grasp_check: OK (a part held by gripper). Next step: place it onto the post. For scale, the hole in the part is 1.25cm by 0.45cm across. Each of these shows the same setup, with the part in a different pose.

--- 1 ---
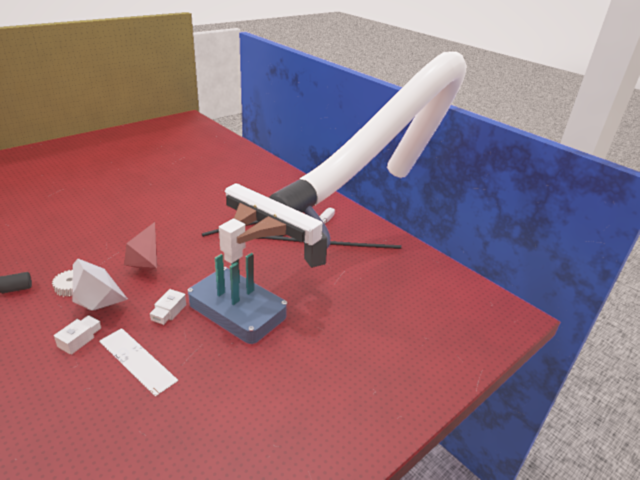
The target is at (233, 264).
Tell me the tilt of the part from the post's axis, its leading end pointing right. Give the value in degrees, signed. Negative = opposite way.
0
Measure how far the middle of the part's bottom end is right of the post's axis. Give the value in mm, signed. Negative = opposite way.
0.0
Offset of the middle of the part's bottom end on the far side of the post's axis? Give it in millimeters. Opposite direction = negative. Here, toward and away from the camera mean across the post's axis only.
0.0

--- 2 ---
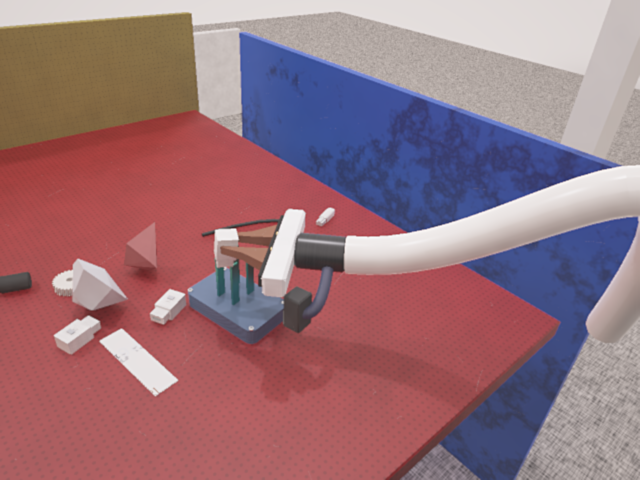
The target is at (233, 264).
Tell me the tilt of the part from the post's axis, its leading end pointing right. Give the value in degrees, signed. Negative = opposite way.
-6
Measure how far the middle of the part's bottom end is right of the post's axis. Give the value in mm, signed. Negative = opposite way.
-11.6
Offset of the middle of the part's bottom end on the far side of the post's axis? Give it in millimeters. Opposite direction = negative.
-2.4

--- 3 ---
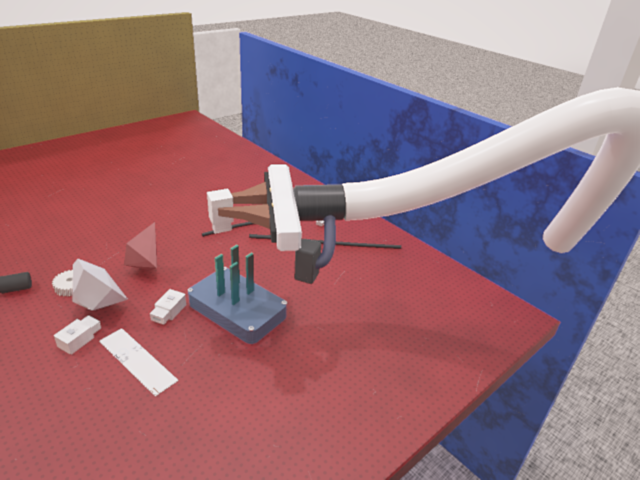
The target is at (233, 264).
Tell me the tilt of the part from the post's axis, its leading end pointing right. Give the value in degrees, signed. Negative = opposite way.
0
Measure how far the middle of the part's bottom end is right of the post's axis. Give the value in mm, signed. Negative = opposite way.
-12.0

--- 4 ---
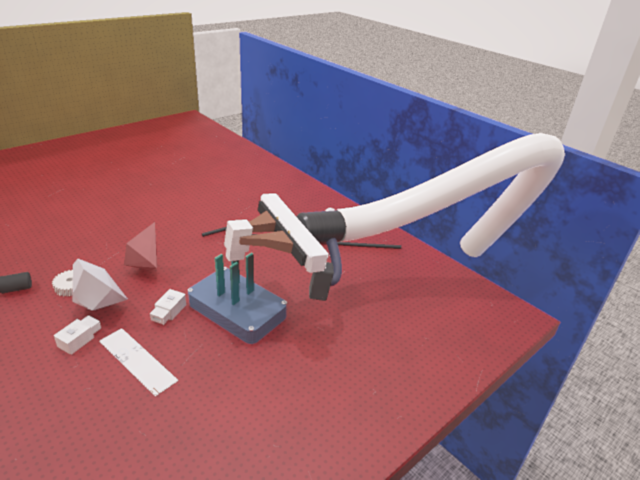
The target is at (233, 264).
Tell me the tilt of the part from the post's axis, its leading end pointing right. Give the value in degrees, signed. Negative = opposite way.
-10
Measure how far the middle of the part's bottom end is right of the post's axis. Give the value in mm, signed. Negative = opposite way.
1.6
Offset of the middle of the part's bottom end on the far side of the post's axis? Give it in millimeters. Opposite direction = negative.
-3.9

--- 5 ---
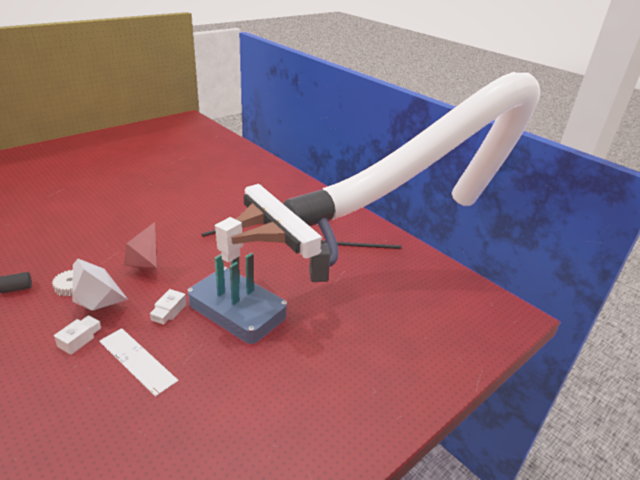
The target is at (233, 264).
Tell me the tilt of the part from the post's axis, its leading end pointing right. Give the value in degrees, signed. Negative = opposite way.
2
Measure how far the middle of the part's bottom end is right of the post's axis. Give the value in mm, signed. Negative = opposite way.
-3.0
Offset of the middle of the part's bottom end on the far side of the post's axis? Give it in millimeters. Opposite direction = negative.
-3.0

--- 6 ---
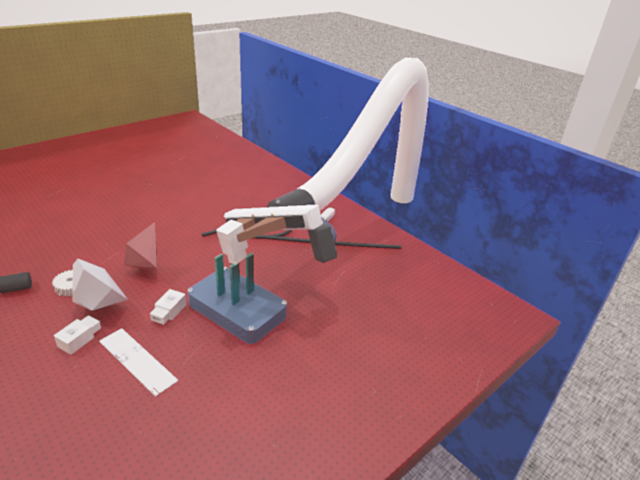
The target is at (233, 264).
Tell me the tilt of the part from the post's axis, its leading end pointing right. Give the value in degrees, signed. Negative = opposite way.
11
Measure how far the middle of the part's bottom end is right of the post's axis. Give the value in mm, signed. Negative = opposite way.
5.5
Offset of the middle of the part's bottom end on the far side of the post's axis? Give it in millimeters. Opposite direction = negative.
-6.0

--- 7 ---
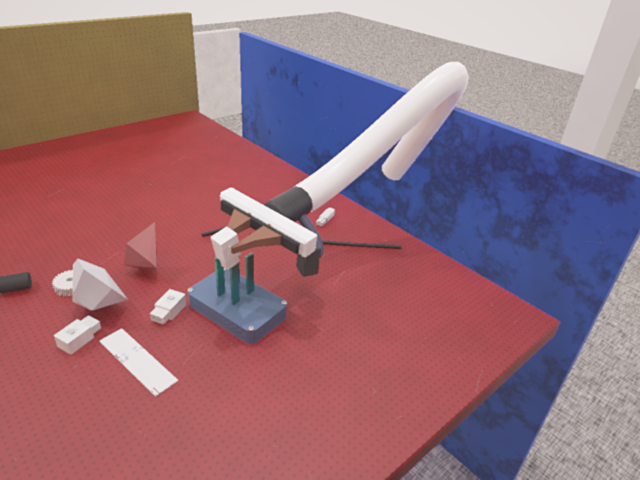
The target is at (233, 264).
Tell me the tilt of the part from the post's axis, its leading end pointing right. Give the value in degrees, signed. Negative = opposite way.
8
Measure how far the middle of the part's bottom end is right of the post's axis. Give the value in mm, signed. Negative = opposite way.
-3.8
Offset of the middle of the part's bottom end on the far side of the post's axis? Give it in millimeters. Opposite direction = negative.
-2.8

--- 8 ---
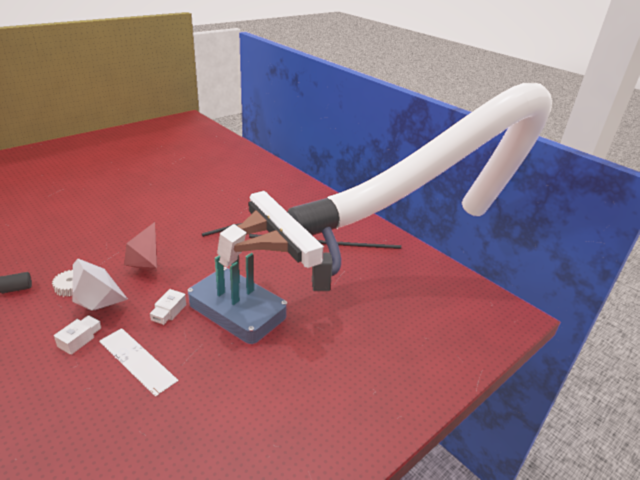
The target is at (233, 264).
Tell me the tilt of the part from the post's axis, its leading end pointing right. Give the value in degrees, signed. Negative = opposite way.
-9
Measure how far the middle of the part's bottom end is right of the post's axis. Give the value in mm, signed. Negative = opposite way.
-6.5
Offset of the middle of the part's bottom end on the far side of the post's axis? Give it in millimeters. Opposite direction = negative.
-0.7
